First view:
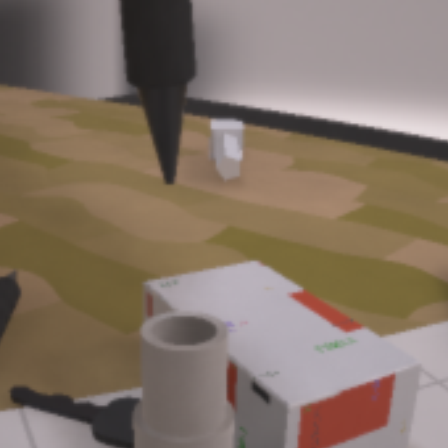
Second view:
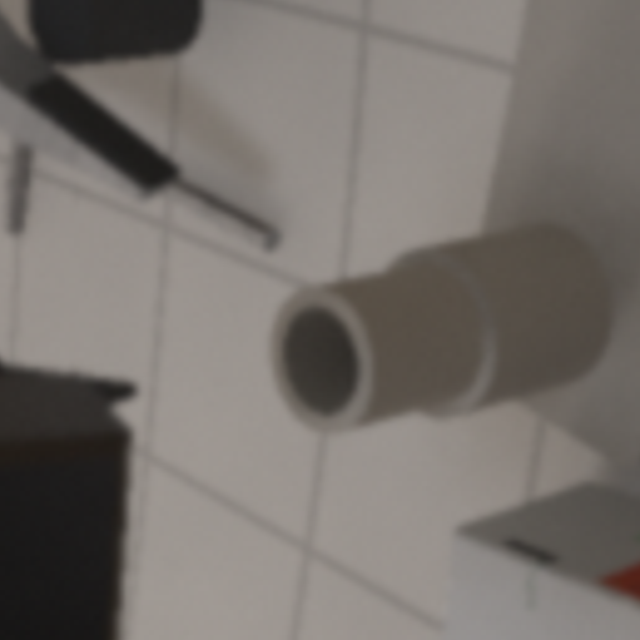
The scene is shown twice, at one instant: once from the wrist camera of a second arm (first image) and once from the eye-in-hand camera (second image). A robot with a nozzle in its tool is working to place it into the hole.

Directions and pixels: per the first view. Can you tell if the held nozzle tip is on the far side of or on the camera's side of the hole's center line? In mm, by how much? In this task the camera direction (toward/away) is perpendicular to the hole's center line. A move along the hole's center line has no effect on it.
0 mm
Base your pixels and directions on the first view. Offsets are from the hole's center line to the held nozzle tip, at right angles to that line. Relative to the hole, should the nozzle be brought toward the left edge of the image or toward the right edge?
It should be brought toward the right edge.
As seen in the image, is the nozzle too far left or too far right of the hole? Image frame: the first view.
Too far left
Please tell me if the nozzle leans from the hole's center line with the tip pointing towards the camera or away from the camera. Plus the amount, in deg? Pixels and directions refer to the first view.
3° away
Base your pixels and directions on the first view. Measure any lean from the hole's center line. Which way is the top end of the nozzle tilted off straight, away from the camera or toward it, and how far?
Toward the camera, 3 degrees
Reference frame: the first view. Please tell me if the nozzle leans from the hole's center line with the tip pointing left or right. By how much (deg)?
4° right
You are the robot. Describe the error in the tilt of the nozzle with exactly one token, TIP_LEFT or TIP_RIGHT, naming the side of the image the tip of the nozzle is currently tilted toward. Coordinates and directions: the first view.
TIP_RIGHT
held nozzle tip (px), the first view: (170, 183)
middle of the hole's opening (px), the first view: (184, 330)
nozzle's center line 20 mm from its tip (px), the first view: (161, 81)
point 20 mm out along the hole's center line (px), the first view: (185, 239)
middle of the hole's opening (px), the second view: (320, 361)
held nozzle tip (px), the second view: (132, 390)
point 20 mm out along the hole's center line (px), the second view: (199, 389)
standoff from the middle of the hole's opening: 31 mm
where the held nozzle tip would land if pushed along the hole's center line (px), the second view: (330, 344)
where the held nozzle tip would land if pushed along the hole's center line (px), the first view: (170, 329)
